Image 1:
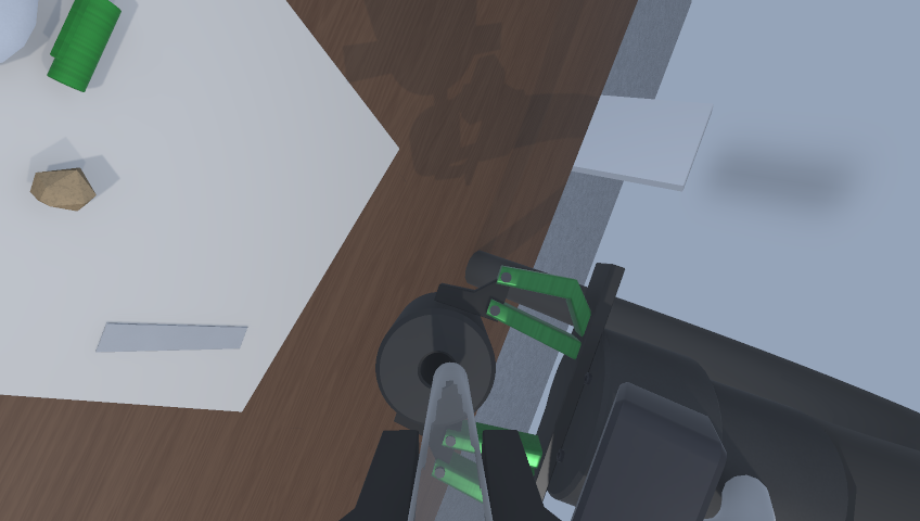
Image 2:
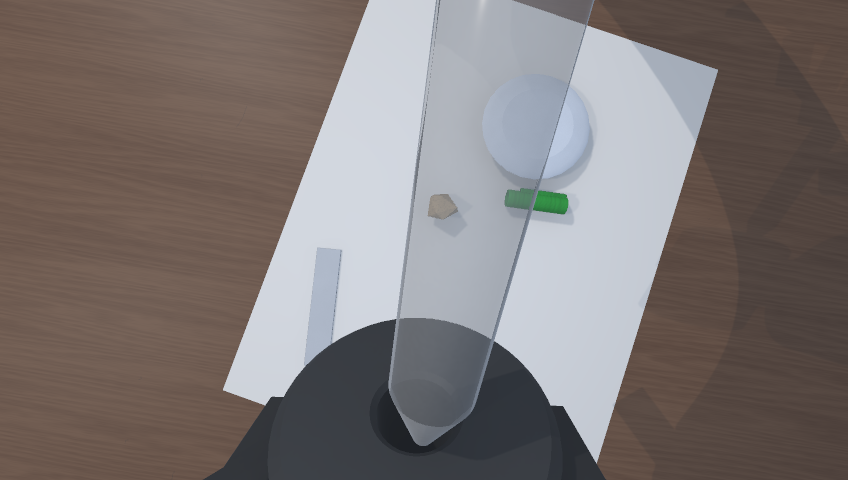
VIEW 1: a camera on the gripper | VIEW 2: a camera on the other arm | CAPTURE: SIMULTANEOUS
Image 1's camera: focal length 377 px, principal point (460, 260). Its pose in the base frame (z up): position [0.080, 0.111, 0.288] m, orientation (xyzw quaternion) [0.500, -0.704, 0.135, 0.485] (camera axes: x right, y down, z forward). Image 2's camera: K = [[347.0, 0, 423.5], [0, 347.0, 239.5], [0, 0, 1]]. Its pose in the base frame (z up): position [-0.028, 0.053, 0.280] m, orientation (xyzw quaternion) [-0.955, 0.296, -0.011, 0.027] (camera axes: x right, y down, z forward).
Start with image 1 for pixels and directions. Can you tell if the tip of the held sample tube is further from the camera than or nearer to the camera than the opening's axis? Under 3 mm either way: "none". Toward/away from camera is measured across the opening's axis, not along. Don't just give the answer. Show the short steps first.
Image 1: tip at (450, 372), opening at (437, 370)
Image 2: tip at (422, 436), opening at (416, 408)
Let g be the gap along the axis, d the offset away from image 1's camera, and s the offset to the right in image 1
s ≈ 5.3 mm
In image 1 it looks 0.2 mm out along the axis: 0.33 g + 0.94 d - 0.05 s = 0.2
In image 2 it looks -4.1 mm out along the axis: 0.59 g - 0.21 d - 0.78 s = -4.1
Solving: g = 0.2 mm, d = 0.4 mm
Answer: none

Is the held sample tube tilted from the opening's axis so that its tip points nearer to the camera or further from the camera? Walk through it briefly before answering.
If it were straight, the held sample tube would be seen about 19° from end-on
It's seen about 13° from end-on
Its rear end leans 19 - 13 = 6° nearer to the camera, so its tip points further from the camera
Answer: Further
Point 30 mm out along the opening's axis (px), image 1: (434, 401)
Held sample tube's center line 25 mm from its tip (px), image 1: (450, 389)
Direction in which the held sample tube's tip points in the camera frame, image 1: [-0.02, 0.05, 1.00]
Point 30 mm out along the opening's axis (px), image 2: (421, 265)
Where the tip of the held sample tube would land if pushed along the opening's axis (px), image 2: (422, 437)
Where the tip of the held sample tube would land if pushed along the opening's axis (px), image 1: (450, 371)
